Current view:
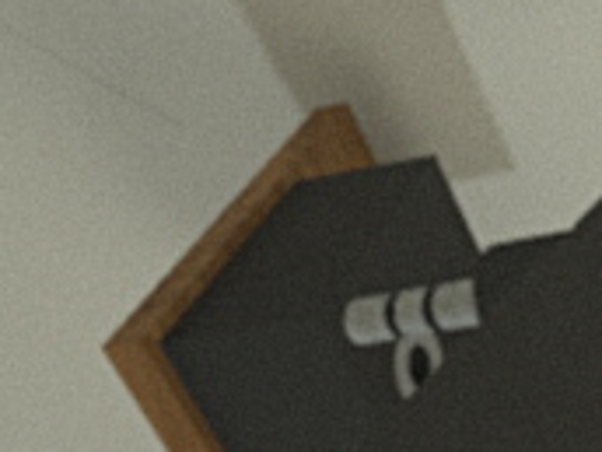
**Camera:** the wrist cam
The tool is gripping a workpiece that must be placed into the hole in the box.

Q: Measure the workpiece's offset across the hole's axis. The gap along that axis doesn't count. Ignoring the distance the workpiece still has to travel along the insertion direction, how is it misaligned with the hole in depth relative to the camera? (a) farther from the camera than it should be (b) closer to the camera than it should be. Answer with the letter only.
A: b

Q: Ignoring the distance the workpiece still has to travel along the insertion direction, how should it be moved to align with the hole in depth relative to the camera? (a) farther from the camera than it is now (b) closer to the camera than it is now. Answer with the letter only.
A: a

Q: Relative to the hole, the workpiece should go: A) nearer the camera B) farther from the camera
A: B

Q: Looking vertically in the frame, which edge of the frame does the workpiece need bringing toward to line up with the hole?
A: The bottom edge

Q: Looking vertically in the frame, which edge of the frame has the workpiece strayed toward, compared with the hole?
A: The top edge

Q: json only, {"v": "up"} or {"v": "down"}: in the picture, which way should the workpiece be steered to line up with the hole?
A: {"v": "down"}
